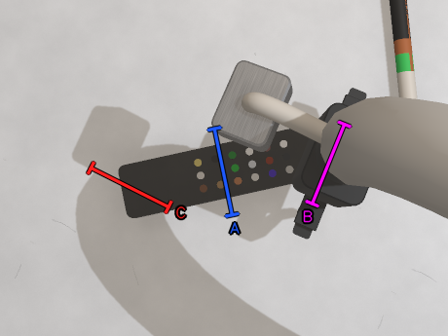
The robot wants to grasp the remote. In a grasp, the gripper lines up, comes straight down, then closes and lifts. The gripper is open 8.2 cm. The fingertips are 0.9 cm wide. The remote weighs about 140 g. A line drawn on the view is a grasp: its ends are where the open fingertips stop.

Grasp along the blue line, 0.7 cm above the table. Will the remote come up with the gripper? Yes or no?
Yes
